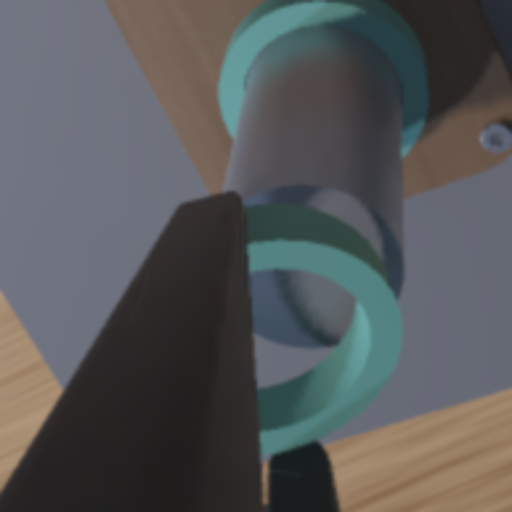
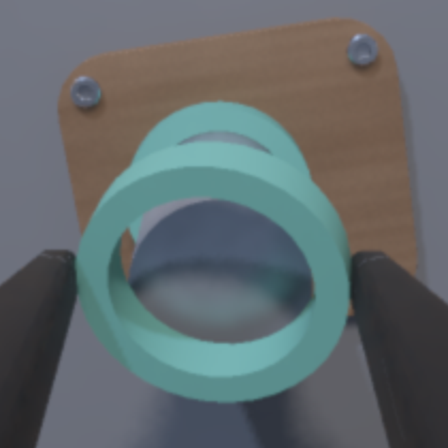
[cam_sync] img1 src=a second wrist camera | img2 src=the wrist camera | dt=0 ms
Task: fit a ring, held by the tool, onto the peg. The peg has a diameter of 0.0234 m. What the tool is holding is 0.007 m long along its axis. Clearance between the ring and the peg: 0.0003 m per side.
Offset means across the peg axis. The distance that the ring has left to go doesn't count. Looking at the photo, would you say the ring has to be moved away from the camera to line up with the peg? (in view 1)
No
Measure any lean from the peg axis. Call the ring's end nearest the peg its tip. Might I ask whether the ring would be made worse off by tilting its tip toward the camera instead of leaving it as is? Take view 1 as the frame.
Yes
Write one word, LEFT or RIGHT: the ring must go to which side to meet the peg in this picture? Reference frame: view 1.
RIGHT
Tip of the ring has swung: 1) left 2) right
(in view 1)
1
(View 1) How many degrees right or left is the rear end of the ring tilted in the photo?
15° right.
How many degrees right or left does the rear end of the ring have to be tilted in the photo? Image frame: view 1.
15° left.
